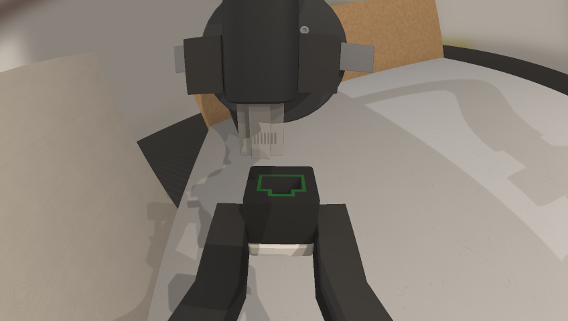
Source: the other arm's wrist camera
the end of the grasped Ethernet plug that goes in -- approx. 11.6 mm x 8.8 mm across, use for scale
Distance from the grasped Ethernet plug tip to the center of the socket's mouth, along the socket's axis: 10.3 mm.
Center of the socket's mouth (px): (281, 182)
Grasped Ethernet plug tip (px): (262, 150)
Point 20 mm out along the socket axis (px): (282, 117)
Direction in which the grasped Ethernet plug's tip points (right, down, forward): [-0.01, 0.88, 0.47]
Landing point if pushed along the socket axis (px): (263, 181)
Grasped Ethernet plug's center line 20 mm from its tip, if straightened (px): (260, 78)
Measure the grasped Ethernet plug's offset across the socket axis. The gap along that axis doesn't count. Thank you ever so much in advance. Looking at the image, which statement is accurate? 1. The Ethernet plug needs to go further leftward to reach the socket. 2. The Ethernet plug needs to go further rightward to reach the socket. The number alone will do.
2
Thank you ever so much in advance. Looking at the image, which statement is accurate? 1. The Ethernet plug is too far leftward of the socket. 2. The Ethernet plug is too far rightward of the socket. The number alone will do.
1
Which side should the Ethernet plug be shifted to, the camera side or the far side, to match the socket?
The camera side, 0.8 mm.
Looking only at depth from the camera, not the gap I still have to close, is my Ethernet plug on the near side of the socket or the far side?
It's on the far side.
